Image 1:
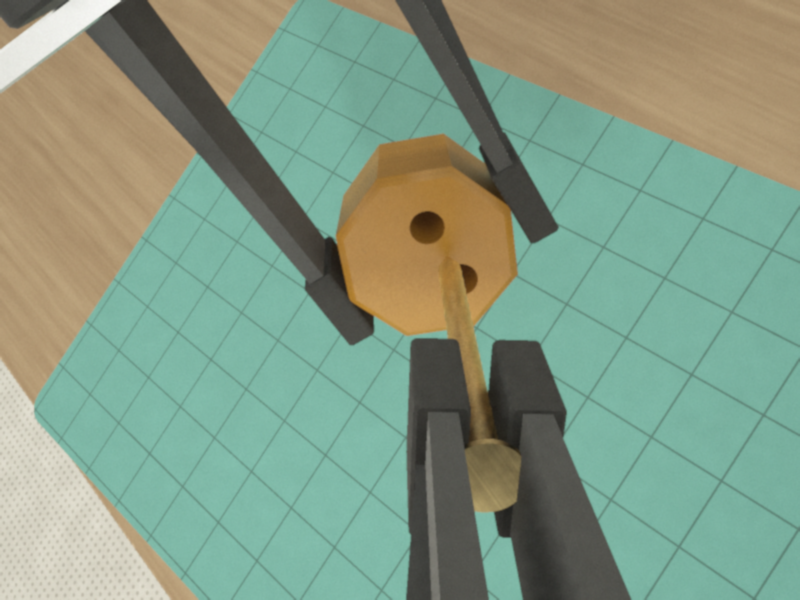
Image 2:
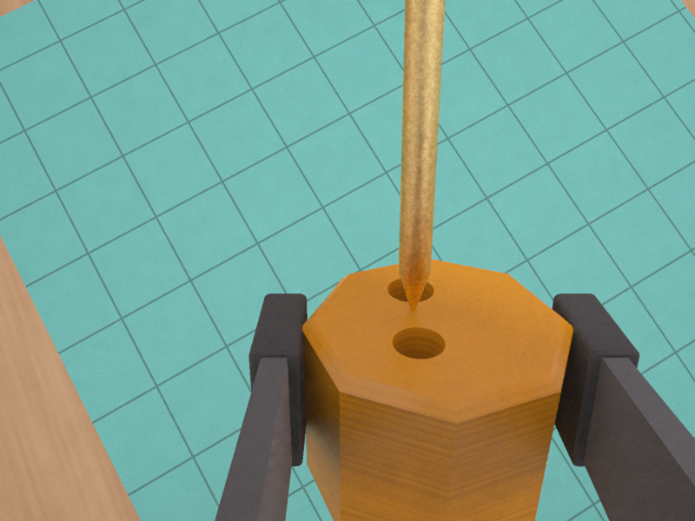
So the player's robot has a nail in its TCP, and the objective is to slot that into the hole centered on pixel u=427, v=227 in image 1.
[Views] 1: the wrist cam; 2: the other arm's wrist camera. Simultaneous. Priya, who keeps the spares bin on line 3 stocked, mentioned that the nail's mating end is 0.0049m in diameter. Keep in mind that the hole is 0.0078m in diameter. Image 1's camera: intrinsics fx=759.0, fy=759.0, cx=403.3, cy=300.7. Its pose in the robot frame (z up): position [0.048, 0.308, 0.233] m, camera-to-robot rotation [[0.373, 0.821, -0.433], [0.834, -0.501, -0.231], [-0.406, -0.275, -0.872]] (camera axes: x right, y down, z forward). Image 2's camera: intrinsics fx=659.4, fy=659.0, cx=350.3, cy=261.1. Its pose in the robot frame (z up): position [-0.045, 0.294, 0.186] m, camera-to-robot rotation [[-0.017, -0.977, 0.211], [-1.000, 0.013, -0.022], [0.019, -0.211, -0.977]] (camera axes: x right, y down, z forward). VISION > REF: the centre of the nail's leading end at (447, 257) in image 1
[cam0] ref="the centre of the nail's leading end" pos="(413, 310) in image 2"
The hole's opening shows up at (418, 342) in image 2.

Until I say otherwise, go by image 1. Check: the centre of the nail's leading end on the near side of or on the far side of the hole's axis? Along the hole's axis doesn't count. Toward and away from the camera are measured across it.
Far side
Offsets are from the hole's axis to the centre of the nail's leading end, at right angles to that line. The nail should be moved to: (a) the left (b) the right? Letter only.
a
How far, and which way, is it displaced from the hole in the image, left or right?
3.5 mm right
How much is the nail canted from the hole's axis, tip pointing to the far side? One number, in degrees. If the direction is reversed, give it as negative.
2
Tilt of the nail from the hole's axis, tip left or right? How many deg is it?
0°
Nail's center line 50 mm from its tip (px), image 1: (466, 365)
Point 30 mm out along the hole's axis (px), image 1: (433, 283)
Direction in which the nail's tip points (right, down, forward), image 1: [-0.01, -0.41, 0.91]
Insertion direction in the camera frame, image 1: [-0.01, -0.43, 0.90]
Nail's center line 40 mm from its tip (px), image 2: (423, 51)
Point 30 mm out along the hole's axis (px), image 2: (430, 147)
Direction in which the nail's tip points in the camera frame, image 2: [0.02, 0.86, 0.51]
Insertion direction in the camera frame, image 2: [0.00, 0.87, 0.49]
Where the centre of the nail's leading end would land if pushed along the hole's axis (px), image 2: (412, 310)
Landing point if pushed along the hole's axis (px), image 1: (447, 257)
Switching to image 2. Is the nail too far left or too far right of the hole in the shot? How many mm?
Left, 1.2 mm
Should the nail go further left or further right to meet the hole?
right
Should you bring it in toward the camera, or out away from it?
In toward the camera
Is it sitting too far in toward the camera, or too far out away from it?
Too far out away from it
